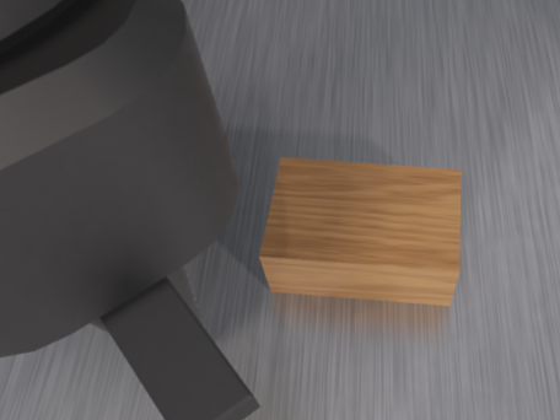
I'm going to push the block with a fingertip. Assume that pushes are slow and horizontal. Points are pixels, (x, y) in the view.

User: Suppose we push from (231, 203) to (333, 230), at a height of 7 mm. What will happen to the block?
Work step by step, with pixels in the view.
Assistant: In the view, it goes mostly right.
The center of mass is at (365, 231). Projected to the push's height, it's at (365, 239).
The push's line passes through the center of mass.
Pushing right, through the center of mass, slides it with almost no turn.
Answer: It slides along with almost no turn.
